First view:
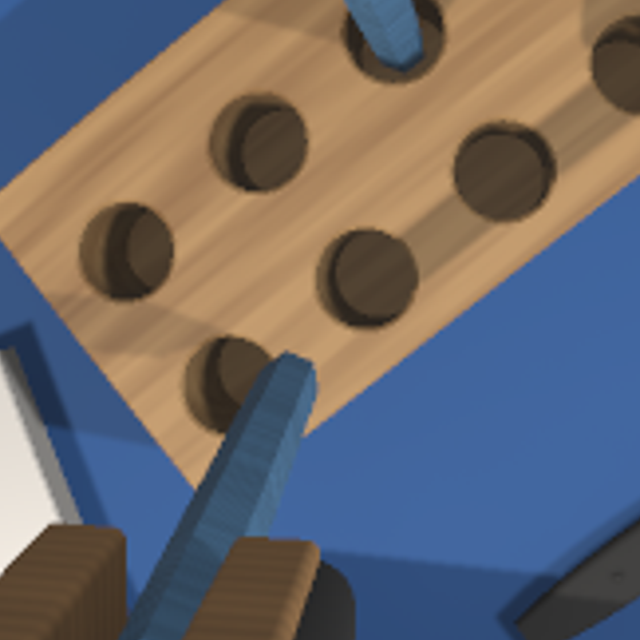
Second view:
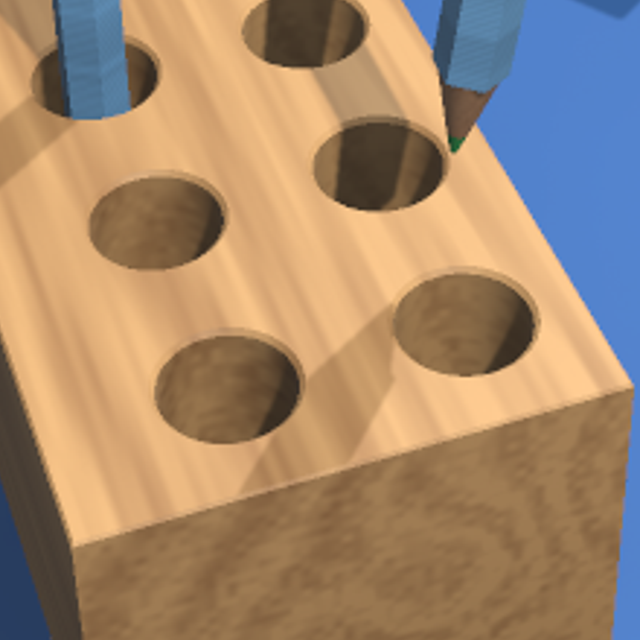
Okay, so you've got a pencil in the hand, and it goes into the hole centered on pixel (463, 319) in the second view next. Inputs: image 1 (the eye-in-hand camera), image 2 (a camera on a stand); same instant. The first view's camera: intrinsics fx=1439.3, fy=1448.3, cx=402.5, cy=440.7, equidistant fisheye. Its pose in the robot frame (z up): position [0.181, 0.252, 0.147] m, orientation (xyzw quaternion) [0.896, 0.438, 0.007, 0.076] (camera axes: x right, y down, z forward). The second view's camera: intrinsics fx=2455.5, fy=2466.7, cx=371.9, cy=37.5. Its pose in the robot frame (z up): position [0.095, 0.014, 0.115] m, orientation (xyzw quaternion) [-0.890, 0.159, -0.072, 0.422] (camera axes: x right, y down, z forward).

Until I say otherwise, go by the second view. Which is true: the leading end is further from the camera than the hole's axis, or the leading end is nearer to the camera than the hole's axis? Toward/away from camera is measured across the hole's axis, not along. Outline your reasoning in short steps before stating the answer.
Leading end at [453, 151], hole at [463, 319]
Gap along the axis ≈ 13.6 mm
Pushed straight in, it lands at [451, 233]
Its miss has a component of 85.9 px further from the camera
Scale that way ≈ 5.88 px/mm
Offset = 85.9 / 5.88 = 14.6 mm
Answer: further
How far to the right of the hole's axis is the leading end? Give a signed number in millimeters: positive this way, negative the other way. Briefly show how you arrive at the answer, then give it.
Leading end at [453, 151], hole at [463, 319]
Gap along the axis ≈ 13.6 mm
Pushed straight in, it lands at [451, 233]
Its miss has a component of 14.0 px to the left
Scale that way ≈ 8.27 px/mm
Offset = 14.0 / 8.27 = 1.7 mm
Answer: -1.7
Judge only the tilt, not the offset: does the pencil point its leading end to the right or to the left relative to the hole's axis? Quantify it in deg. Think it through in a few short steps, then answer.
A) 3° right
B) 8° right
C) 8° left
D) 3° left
Leading end at [453, 151]
20 mm back along its center line: [479, 23]
If it were straight, that would be at [455, 20]
The difference has a component of 23.7 px to the right
At about 8.73 px/mm, that's 23.7 / 8.73 = 2.7 mm
Its tail end leans asin(2.7 / 20) = 8° that way, so its leading end points to the left
Answer: C
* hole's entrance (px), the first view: [230, 386]
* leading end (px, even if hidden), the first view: [298, 360]
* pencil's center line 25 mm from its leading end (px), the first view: [281, 399]
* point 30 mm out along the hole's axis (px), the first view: [196, 407]
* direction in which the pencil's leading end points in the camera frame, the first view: [0.03, -0.27, 0.96]
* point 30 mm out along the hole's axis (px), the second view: [468, 129]
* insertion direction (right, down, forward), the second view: [0.01, 0.77, 0.63]
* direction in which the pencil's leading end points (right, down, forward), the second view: [-0.13, 0.76, 0.64]
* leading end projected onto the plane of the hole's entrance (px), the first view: [308, 353]
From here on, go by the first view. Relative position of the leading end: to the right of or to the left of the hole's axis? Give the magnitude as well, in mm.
13.6 mm right
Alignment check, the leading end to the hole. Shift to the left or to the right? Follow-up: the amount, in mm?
13.6 mm left
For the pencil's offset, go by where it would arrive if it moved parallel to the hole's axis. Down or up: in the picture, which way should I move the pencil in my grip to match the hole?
down
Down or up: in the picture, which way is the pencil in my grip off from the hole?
up
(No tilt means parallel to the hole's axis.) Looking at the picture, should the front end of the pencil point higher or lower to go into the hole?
lower
